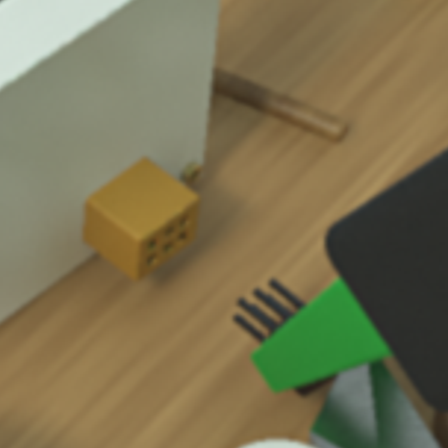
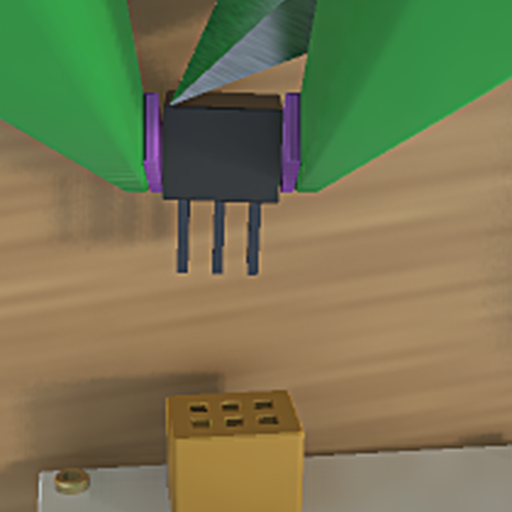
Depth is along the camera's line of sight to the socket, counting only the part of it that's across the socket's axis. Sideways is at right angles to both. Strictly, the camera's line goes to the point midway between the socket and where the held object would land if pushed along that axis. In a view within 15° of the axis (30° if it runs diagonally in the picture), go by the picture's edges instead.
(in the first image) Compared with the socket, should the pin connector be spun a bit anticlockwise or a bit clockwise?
anticlockwise

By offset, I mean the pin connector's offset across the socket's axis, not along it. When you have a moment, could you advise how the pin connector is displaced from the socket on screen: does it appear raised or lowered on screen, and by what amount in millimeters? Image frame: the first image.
Raised, 1 mm

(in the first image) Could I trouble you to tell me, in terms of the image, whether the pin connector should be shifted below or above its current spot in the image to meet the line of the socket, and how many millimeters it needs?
Below, 1 mm

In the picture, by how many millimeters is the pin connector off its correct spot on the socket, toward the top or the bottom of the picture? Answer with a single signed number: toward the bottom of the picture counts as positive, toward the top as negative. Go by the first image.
-1 mm

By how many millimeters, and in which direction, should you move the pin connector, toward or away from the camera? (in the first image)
3 mm toward the camera

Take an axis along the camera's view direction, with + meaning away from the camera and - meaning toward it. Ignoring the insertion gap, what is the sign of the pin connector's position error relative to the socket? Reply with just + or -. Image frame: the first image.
+

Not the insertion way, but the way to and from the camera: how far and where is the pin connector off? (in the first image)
3 mm too far from the camera
